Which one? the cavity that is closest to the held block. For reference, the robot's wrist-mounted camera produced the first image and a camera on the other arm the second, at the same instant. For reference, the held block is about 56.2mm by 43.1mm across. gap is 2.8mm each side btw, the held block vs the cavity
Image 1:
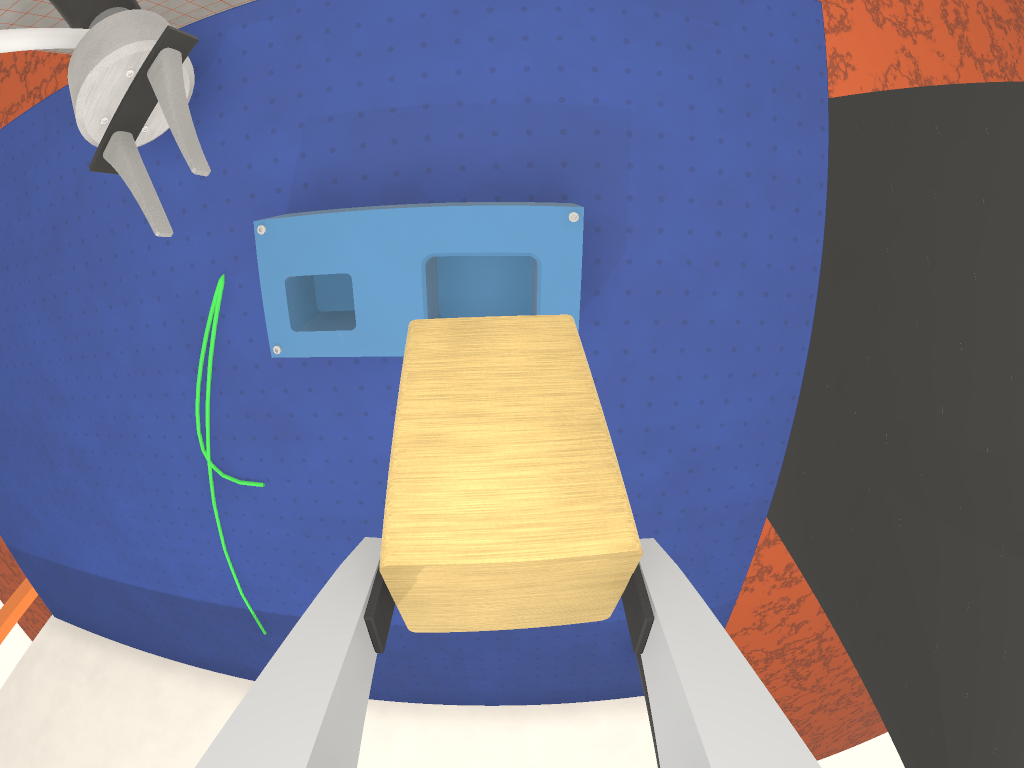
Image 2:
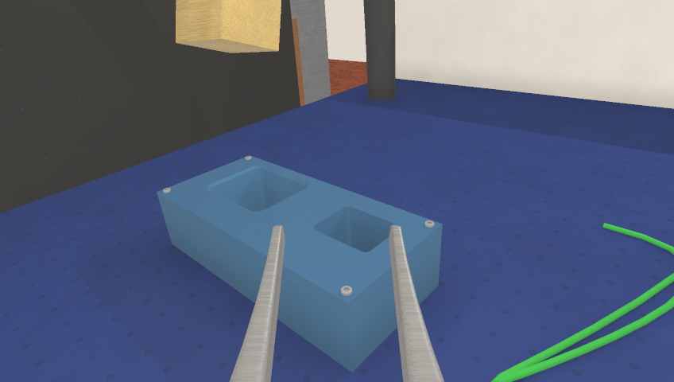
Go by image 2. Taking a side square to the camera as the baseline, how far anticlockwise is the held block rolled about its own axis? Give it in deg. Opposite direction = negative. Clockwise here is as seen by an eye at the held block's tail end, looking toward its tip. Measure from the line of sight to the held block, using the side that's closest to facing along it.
33

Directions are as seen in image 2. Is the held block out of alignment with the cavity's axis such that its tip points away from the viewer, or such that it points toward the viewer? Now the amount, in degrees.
14 deg toward

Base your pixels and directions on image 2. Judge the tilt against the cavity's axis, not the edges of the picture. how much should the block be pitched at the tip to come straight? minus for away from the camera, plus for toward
-14°

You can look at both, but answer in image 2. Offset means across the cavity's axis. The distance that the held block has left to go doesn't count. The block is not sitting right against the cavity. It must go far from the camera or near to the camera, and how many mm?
Near to the camera, by 8.1 mm.

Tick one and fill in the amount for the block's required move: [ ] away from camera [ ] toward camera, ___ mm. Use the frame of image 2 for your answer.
Toward camera, 8.1 mm

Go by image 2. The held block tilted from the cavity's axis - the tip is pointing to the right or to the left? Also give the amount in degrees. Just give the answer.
12 deg left

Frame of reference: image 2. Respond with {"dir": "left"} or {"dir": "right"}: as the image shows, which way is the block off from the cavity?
{"dir": "left"}
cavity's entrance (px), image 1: (481, 299)
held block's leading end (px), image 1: (492, 366)
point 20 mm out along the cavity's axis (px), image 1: (479, 309)
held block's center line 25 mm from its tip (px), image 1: (496, 415)
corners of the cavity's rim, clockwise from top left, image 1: (424, 257), (538, 256), (536, 341), (428, 341)
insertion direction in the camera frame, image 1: [0.00, -0.41, 0.91]
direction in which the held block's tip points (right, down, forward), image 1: [-0.08, -0.66, 0.74]
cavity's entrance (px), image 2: (257, 185)
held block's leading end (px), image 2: (226, 46)
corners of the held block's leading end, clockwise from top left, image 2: (173, 42), (221, 38), (280, 51), (230, 53)
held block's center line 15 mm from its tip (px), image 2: (227, 22)
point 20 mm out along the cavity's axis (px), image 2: (253, 160)
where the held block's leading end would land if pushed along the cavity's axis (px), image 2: (250, 182)
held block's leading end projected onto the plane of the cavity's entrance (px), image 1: (498, 299)
